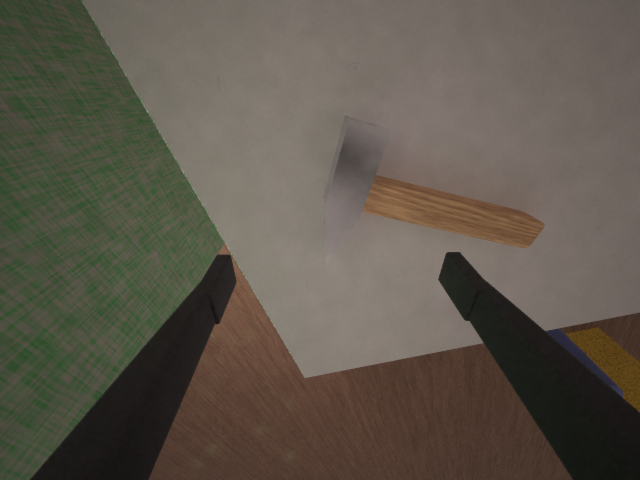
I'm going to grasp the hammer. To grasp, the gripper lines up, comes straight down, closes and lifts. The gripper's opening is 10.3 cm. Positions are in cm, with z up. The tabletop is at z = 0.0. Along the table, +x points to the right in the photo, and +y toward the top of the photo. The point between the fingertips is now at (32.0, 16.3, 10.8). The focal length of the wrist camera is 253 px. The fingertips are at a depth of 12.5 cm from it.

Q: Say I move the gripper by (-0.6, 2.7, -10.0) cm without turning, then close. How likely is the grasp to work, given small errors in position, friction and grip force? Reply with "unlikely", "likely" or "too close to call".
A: likely

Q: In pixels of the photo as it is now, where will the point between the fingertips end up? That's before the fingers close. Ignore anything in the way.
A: (322, 162)
